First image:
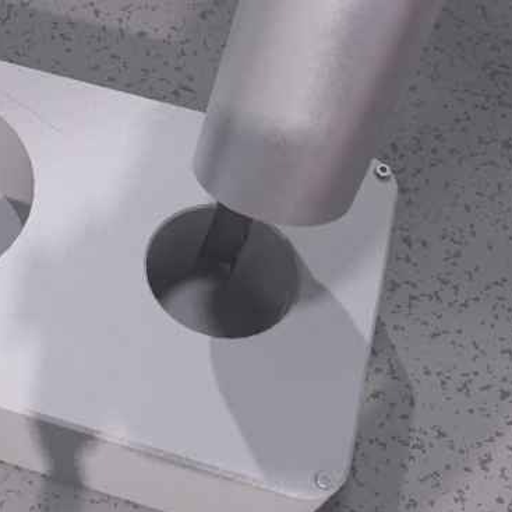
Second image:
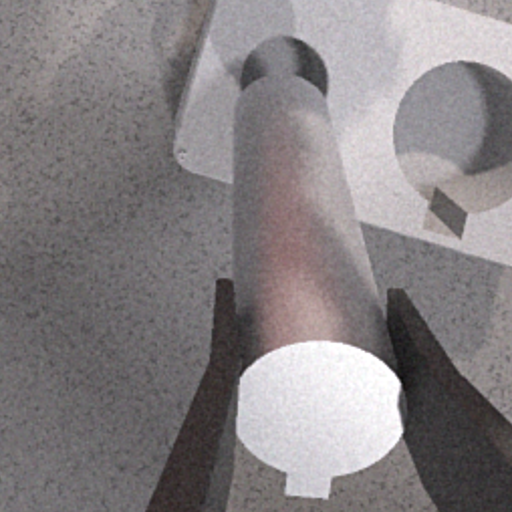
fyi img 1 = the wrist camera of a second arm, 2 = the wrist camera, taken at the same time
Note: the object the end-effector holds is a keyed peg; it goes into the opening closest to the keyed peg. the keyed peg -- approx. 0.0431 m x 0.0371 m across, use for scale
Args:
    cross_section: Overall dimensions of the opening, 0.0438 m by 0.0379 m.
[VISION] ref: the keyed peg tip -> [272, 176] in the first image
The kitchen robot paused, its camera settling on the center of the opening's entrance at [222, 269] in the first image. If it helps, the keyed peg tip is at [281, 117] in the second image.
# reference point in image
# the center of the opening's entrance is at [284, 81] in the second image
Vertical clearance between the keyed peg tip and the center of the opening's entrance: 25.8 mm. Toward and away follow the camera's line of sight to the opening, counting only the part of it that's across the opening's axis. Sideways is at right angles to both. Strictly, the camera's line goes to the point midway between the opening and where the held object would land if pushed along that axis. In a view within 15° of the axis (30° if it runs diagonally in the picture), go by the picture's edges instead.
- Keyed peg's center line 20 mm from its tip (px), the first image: [301, 97]
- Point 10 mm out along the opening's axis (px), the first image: [232, 247]
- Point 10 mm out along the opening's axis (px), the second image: [288, 85]
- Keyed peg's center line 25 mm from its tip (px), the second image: [286, 158]
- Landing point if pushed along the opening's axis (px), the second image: [271, 102]
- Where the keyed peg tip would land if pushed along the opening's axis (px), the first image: [243, 239]
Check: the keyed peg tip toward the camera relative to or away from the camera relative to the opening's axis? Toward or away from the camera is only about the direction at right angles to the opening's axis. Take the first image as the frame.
Away
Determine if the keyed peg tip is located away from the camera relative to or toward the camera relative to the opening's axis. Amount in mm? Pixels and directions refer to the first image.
11 mm away
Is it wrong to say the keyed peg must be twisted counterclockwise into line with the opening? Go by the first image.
Yes
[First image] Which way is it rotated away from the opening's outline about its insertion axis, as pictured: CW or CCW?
CCW
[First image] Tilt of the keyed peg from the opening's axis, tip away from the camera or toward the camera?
Toward
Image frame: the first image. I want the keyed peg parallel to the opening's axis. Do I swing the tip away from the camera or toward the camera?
Away
